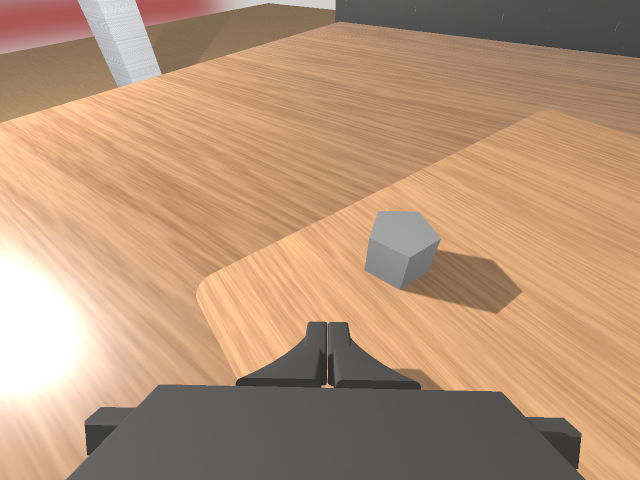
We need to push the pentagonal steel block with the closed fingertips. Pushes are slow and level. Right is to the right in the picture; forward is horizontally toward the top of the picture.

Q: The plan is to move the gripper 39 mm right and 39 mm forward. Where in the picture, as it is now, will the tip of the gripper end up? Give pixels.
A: [401, 263]

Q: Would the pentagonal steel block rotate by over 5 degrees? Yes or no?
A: Yes

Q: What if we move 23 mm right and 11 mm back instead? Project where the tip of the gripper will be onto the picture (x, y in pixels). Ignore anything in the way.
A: [386, 360]

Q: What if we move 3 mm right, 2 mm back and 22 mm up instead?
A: [335, 311]

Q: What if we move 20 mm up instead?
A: [327, 309]

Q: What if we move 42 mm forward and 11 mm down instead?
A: [326, 274]

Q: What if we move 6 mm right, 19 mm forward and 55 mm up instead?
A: [345, 204]
